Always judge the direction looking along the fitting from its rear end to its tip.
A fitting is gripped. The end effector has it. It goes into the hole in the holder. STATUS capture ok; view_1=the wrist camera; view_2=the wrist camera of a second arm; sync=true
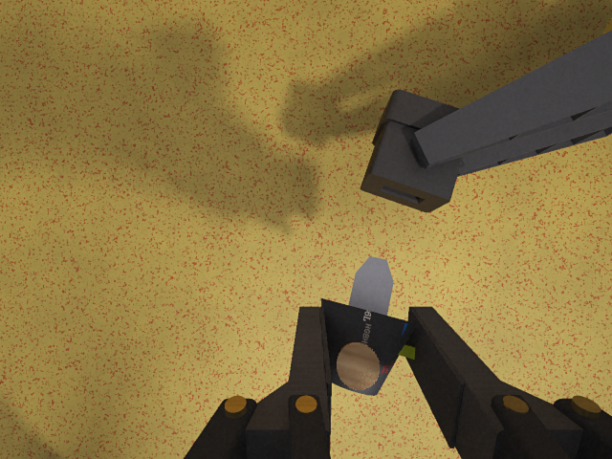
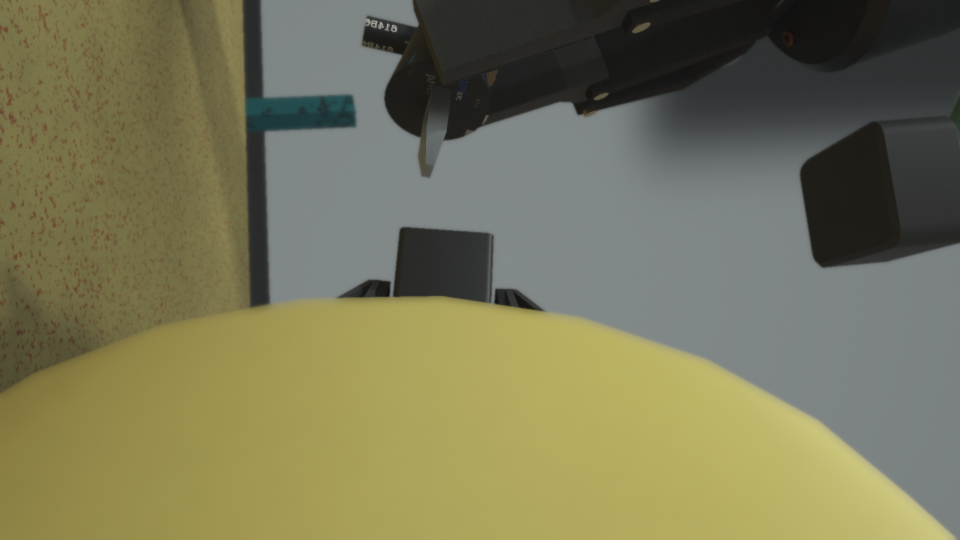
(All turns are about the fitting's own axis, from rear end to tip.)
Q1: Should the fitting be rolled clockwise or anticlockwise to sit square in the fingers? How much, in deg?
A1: clockwise, 8.4°
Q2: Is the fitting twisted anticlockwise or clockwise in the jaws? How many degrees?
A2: anticlockwise, 8.4°
